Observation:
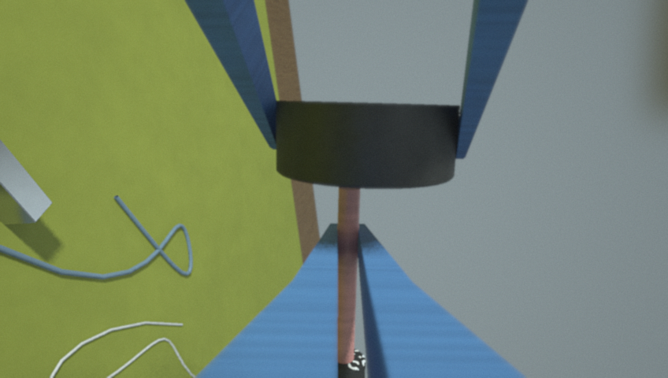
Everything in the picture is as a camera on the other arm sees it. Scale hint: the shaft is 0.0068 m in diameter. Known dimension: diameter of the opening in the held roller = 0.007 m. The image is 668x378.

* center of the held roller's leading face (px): (363, 172)
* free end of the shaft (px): (349, 188)
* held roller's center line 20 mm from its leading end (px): (366, 104)
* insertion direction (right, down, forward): [-0.03, 0.98, 0.20]
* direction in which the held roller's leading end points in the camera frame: [-0.03, 0.98, 0.20]
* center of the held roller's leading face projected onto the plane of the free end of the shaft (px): (363, 189)
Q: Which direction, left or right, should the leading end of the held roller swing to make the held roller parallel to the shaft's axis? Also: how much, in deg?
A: 0°
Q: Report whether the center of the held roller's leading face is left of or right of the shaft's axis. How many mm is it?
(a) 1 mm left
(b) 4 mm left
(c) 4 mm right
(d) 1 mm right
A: c
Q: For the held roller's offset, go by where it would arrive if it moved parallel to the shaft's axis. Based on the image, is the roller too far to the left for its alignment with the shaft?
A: No
